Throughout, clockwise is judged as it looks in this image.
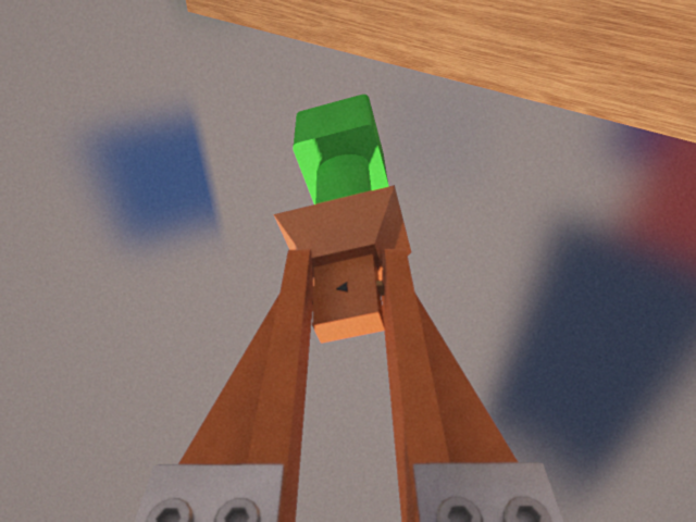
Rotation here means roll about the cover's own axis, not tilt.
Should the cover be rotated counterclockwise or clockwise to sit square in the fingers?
clockwise
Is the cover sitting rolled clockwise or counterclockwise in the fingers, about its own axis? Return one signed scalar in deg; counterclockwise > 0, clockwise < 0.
15.1
